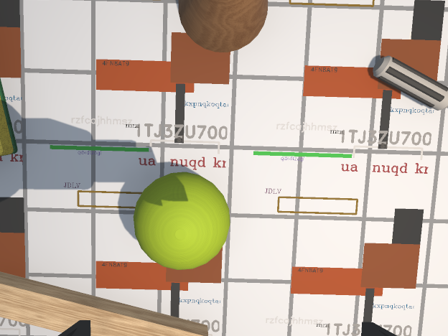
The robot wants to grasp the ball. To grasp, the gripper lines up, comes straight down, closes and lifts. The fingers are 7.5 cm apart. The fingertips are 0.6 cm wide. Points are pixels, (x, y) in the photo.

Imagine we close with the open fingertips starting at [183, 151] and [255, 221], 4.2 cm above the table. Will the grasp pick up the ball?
No
